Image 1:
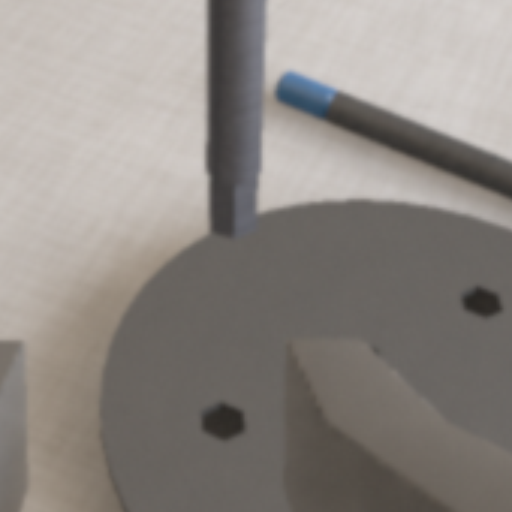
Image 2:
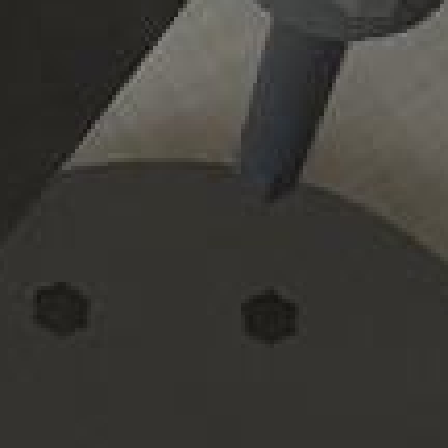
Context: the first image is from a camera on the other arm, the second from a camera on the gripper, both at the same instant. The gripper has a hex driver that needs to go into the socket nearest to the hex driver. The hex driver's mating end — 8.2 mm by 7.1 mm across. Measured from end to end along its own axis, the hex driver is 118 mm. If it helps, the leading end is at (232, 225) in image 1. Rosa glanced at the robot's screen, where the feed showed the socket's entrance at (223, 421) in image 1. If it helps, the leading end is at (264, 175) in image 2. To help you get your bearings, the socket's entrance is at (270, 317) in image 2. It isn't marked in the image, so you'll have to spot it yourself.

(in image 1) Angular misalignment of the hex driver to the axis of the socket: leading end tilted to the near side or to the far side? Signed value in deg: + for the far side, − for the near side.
-7

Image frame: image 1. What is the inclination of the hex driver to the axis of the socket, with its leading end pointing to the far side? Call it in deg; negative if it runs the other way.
-7

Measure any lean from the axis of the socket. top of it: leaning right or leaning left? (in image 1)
left
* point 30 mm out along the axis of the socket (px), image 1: (240, 307)
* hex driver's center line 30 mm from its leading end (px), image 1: (235, 46)
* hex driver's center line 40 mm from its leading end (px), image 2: (310, 32)
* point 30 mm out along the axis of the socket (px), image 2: (260, 251)
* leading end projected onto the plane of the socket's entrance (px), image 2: (278, 297)
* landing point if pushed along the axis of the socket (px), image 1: (204, 423)

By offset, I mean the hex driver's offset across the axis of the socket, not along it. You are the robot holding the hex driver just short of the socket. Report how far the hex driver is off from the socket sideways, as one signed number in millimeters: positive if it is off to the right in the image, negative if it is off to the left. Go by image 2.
+1.6 mm

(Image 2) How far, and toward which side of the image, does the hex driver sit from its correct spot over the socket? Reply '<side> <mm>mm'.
right 1.6mm
